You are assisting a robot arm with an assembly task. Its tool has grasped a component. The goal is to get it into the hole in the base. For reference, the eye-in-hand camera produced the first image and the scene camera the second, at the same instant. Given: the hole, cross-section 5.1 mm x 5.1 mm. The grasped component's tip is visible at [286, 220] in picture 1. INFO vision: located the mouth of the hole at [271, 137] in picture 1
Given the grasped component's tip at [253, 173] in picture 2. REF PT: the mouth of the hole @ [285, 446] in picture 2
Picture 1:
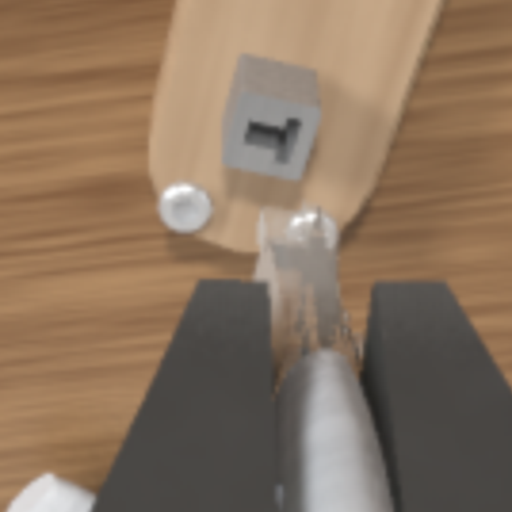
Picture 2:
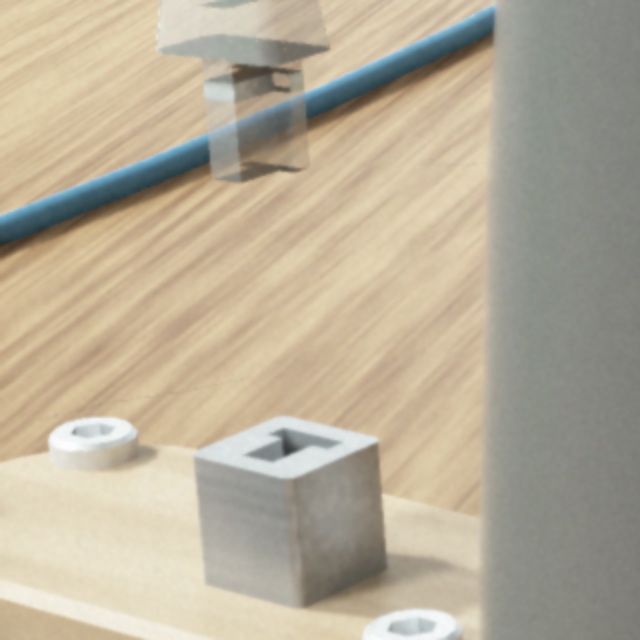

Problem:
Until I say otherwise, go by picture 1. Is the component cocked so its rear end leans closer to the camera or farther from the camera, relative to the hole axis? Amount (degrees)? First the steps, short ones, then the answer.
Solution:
Tip at [286, 220]
30 mm back along its center line: [318, 443]
If it were straight, that would be at [302, 449]
The difference has a component of 4.8 px closer to the camera
At about 10.34 px/mm, that's 4.8 / 10.34 = 0.5 mm
Its rear end leans asin(0.5 / 30) = 1° that way, so its tip points farther from the camera
Answer: 1° closer
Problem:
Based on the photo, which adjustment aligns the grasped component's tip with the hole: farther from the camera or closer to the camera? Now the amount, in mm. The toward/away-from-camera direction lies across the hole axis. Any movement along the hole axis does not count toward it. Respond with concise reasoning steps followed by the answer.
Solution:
Picture 1: tip at [286, 220], hole at [271, 137]
Picture 2: tip at [253, 173], hole at [285, 446]
Let g be the gap along the axis, d the offset away from picture 1's camera, and s the offset to the right in picture 1
s ≈ 0.9 mm
In picture 1 it looks 7.3 mm out along the axis: 0.48 g + 0.88 d - 0.01 s = 7.3
In picture 2 it looks 16.6 mm out along the axis: 0.94 g - 0.15 d + 0.3 s = 16.6
Solving: g = 17.2 mm, d = -1.1 mm
Answer: 1.1 mm farther
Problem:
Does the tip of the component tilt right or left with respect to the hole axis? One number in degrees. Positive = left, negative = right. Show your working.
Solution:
Tip at [286, 220]
30 mm back along its center line: [318, 443]
If it were straight, that would be at [302, 449]
The difference has a component of 16.4 px right
At about 14.11 px/mm, that's 16.4 / 14.11 = 1.2 mm
Its rear end leans asin(1.2 / 30) = 2° that way, so its tip points left
Answer: 2
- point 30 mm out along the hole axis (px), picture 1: [281, 317]
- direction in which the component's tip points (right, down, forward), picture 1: [-0.04, -0.64, 0.77]
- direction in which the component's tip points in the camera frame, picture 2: [0.02, 0.94, 0.34]
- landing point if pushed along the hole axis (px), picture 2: [275, 440]
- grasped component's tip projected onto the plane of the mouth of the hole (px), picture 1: [279, 127]
